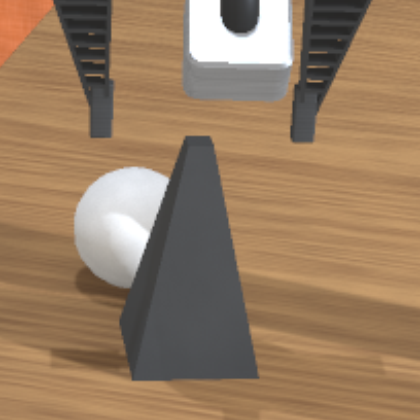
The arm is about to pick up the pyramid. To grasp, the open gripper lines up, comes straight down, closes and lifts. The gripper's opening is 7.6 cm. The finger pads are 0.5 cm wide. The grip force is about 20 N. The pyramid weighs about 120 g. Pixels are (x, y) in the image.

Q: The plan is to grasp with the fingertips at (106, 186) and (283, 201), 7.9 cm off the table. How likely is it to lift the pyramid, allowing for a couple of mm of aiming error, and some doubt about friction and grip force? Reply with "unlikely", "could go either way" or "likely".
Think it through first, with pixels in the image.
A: Way in: clear.
The fingers overlap it by 2.2 cm from their tips.
Width at the pads: 2.2 cm
Once gripped, the pads press on it about 15° from head-on.
Weight: about 120 g
Center of mass: (190, 287), 0.6 cm horizontally from the middle of where it's gripped
The pads can hold that.
Answer: likely
